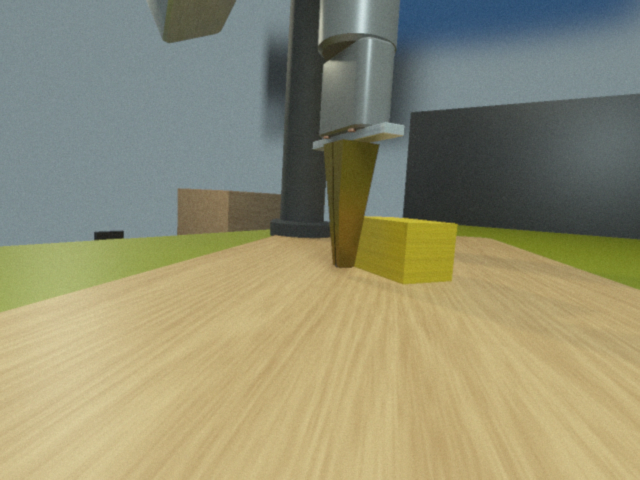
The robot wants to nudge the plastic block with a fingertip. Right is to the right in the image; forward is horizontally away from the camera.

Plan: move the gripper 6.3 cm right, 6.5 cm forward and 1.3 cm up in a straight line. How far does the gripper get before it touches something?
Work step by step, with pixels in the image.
Path of the gripper's tip: (343, 267) to (411, 242)
Height above the table: 0.6 cm to 1.9 cm
After 1.6 cm, a finger hits the plastic block at (372, 218).
Answer: About 1.6 cm
